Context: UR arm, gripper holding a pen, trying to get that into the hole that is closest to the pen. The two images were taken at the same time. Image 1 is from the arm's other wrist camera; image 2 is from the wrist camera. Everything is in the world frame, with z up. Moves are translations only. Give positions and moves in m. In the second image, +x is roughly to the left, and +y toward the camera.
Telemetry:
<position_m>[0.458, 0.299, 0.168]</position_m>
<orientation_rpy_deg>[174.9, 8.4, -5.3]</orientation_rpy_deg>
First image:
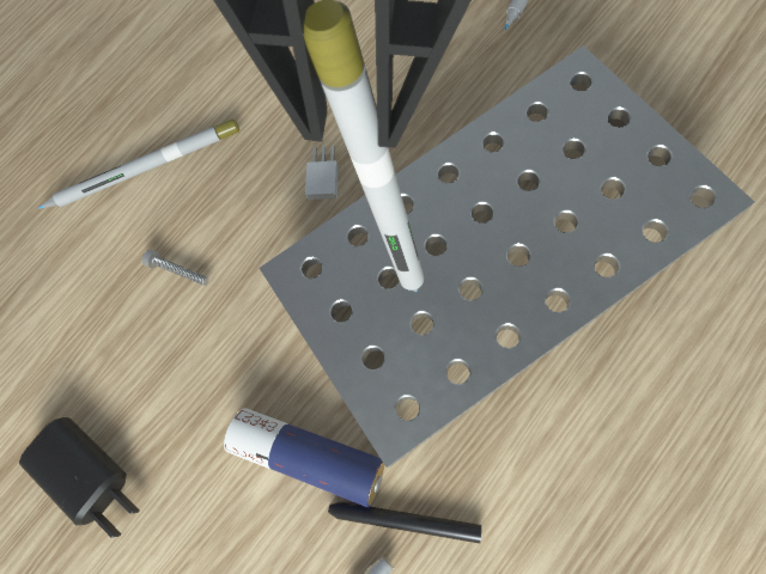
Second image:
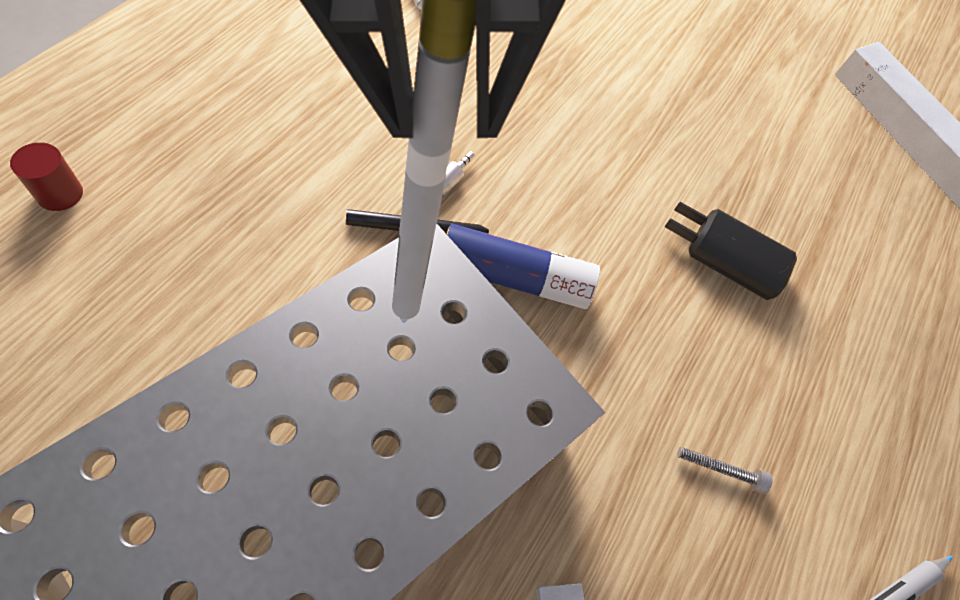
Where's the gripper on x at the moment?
0.458
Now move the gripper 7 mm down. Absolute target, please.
[0.458, 0.299, 0.161]
